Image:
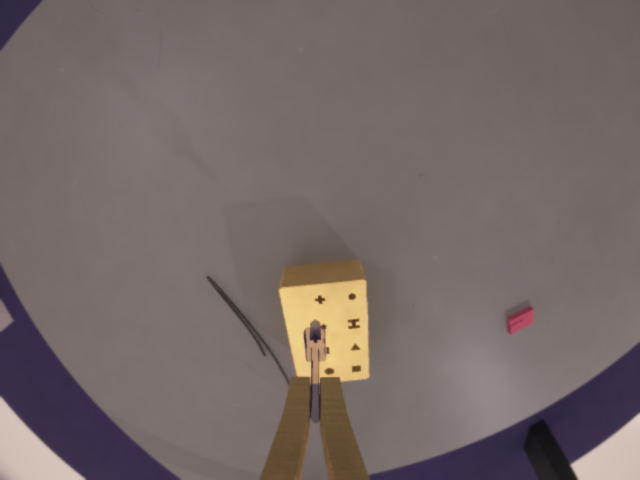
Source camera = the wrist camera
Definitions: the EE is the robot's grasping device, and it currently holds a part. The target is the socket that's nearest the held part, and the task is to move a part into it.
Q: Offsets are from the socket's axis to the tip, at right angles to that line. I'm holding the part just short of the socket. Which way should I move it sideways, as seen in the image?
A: Right.

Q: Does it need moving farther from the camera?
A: No.

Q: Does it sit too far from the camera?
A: Yes.

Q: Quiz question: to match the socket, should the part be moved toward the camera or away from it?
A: Toward it
